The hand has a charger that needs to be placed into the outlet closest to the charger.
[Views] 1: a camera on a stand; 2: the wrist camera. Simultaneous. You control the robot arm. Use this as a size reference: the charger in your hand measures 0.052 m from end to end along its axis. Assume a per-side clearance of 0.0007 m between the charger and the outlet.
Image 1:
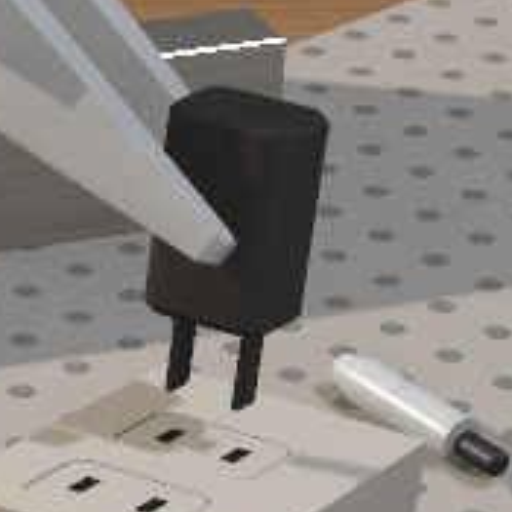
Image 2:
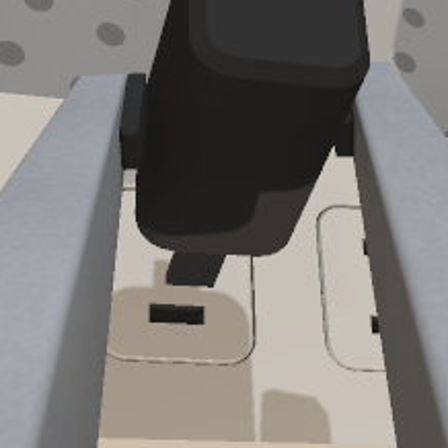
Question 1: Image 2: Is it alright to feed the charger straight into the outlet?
Yes. It's lined up and straight, so guide it straight in.
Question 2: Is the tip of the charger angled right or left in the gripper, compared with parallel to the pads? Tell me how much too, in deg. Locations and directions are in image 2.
Left, 14.4 degrees
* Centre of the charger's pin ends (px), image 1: (209, 397)
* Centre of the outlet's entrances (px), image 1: (203, 445)
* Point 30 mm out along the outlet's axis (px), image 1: (226, 280)
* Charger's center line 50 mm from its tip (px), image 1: (249, 116)
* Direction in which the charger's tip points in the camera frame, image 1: [-0.11, 0.92, 0.36]
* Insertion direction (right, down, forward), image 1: [-0.11, 0.92, 0.37]
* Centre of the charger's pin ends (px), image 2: (188, 240)
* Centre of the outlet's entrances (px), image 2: (177, 272)
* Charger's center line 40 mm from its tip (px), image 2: (257, 54)
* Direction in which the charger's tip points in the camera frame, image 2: [-0.30, 0.67, 0.68]
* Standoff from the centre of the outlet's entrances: 9 mm
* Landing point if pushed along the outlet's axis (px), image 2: (176, 273)
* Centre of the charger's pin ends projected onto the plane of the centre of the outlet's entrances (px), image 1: (202, 445)
